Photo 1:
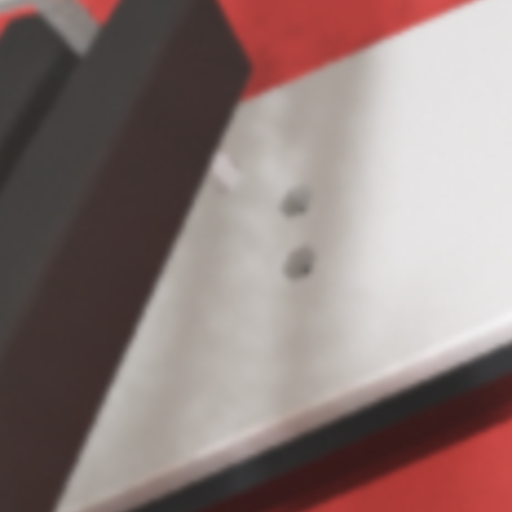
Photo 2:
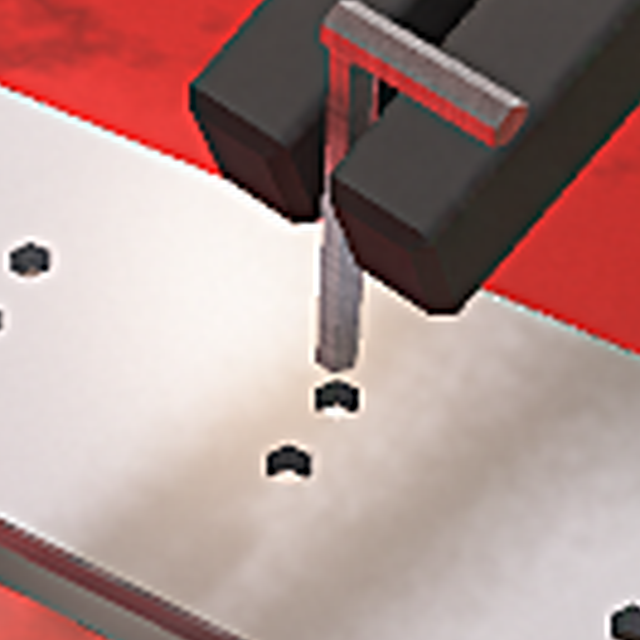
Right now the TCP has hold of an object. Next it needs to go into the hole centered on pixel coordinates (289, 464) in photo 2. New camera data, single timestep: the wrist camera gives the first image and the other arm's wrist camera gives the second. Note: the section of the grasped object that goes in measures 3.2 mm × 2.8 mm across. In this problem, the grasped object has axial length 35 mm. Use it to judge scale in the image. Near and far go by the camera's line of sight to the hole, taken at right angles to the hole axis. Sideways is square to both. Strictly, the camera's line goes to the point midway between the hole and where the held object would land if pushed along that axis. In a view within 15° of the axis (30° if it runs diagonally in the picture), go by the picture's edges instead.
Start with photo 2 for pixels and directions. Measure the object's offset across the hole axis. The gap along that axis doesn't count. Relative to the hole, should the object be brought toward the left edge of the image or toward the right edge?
It should be brought toward the left edge.
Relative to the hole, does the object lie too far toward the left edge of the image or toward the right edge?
It lies too far toward the right edge.
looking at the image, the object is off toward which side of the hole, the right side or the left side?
the right side
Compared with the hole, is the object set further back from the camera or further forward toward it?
Further back
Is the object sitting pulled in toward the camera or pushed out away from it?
Pushed out away from the camera, 1.8 mm.
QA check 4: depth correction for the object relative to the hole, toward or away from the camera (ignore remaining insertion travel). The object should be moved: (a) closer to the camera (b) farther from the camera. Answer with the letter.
a
